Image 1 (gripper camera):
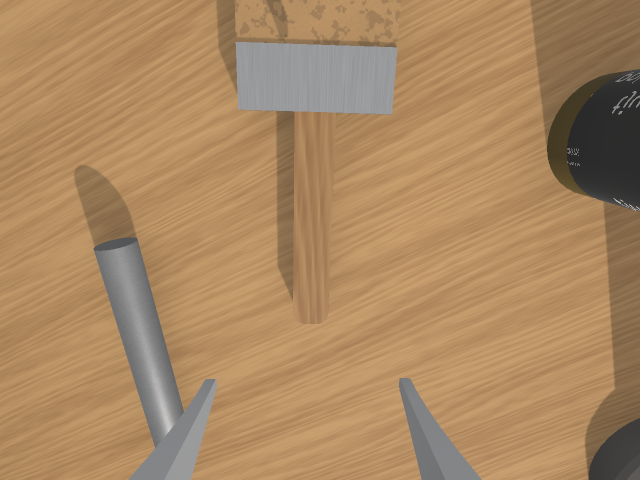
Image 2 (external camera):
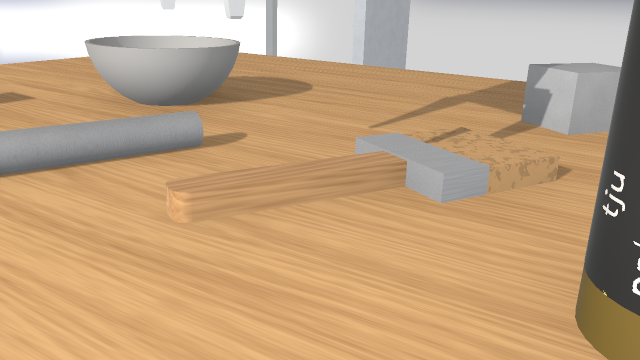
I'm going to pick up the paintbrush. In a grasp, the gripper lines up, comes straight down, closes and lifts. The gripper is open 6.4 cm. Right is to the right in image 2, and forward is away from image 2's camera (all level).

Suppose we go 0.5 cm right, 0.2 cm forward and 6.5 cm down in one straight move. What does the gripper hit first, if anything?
Nothing
